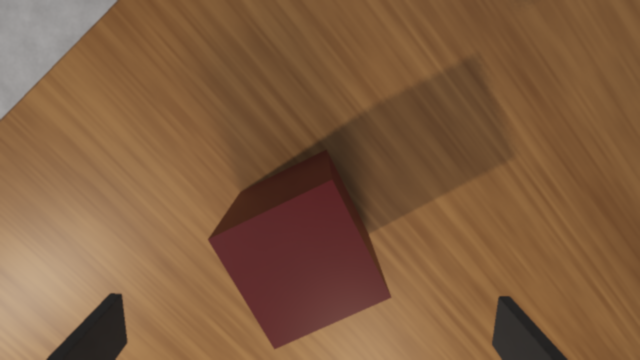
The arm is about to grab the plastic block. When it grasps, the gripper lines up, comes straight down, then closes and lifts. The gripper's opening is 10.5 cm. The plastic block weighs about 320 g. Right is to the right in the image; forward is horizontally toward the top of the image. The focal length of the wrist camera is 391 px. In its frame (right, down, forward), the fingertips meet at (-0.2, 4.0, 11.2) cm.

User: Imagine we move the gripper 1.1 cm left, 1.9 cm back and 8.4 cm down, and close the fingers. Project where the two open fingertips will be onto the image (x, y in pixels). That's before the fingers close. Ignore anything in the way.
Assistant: (187, 254) and (395, 256)

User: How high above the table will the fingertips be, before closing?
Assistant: 7.1 cm

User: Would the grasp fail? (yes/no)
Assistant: no

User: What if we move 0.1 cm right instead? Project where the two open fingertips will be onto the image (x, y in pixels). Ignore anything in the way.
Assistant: (131, 317) and (497, 319)

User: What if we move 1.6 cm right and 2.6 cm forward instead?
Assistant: (176, 231) and (562, 235)

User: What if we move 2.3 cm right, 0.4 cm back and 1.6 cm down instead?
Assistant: (220, 298) and (538, 301)

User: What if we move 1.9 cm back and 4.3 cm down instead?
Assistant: (182, 296) and (441, 298)

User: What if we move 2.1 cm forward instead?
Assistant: (117, 247) and (501, 250)

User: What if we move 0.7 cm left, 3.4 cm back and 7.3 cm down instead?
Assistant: (191, 292) and (406, 294)

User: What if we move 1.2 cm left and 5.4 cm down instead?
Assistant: (158, 242) and (409, 245)
